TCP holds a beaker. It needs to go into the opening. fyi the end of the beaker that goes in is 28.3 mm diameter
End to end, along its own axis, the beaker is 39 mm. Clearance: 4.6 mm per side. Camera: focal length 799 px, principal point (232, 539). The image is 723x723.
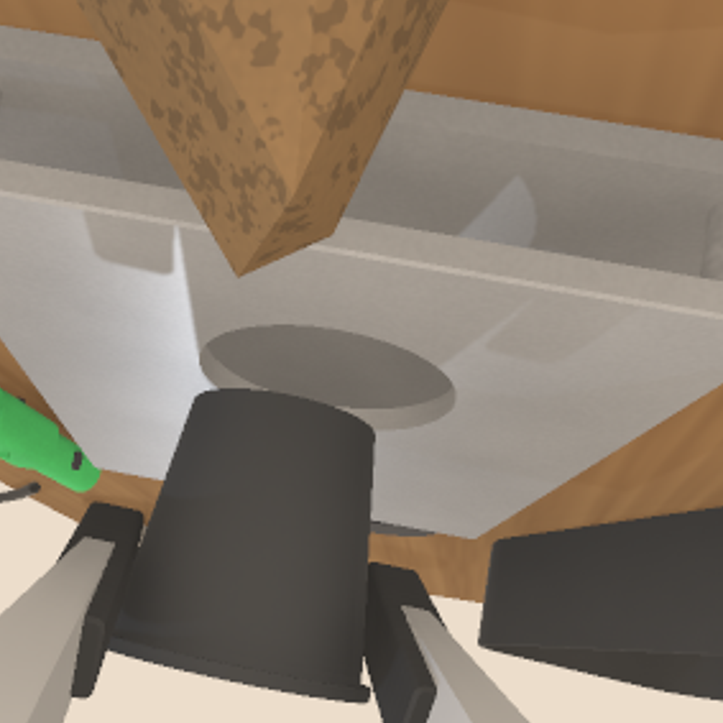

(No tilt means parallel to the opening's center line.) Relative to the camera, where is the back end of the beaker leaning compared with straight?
Away from the camera

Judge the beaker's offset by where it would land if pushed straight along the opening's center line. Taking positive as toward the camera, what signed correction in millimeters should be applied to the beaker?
+7.1 mm

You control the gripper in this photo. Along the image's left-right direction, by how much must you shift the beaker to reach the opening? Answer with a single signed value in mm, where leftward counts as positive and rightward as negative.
-5.0 mm

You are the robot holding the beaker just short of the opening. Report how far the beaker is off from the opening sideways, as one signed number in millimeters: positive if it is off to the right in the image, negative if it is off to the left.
-5.0 mm

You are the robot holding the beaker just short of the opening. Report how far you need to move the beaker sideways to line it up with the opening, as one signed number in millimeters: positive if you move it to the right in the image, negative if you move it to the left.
+5.0 mm
